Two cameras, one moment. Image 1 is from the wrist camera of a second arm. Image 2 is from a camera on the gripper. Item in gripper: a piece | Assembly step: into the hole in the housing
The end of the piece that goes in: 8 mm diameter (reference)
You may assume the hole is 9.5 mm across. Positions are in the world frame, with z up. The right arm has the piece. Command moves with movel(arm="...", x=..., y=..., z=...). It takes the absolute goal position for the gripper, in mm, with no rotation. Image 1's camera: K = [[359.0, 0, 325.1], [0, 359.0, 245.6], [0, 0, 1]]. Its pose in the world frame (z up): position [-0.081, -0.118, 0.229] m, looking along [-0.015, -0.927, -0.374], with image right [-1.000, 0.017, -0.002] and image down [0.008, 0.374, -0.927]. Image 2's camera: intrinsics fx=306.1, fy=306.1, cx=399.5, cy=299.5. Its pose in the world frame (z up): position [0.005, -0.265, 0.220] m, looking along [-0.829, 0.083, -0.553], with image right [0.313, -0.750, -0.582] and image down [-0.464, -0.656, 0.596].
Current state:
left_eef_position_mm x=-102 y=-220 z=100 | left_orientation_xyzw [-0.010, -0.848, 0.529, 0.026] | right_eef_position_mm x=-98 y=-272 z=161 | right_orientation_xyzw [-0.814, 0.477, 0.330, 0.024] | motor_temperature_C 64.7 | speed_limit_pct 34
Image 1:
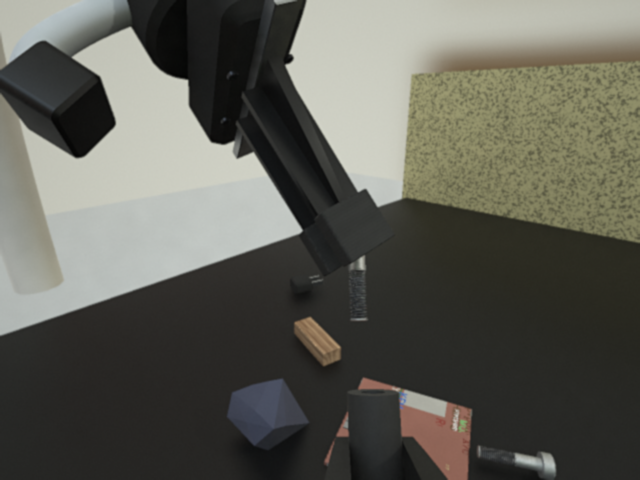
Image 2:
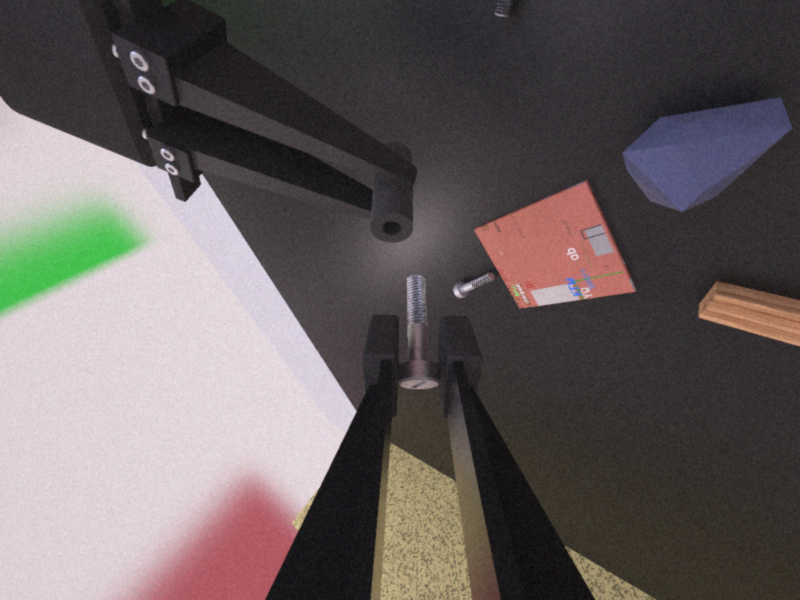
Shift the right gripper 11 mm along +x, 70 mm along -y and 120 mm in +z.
movel(arm="right", x=-87, y=-342, z=281)
